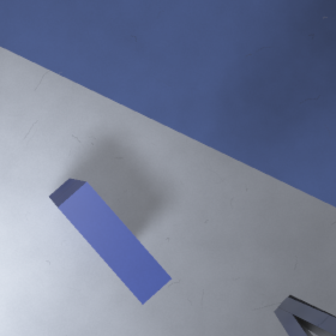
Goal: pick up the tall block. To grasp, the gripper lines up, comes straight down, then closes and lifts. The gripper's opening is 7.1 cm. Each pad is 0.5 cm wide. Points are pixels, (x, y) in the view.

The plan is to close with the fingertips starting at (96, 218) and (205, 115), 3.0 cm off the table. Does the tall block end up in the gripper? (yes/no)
no
